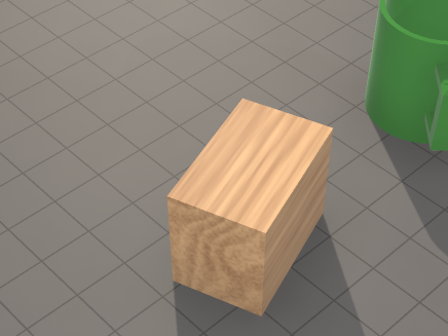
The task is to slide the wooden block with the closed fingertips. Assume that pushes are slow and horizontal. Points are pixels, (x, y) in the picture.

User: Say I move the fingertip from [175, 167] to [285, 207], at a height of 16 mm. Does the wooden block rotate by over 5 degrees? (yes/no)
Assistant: yes
